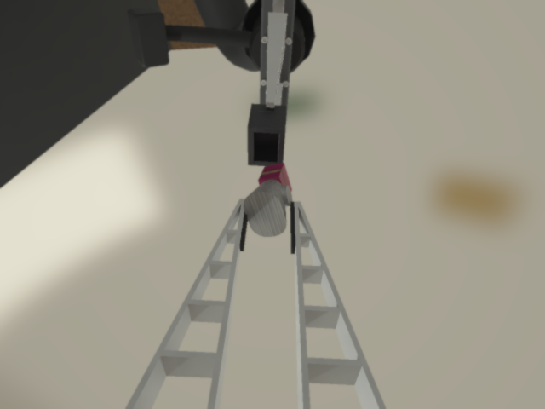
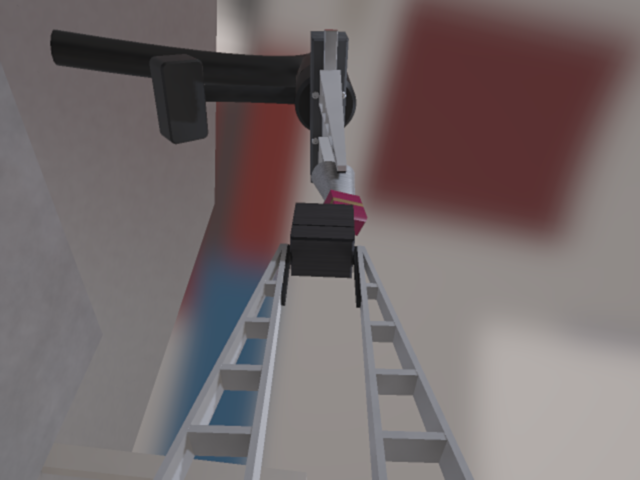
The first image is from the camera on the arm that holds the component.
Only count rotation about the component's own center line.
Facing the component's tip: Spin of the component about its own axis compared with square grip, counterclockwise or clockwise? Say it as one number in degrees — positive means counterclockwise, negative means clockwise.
-19
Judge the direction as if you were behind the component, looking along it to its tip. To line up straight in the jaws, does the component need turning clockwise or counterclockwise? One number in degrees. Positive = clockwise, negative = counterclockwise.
+19
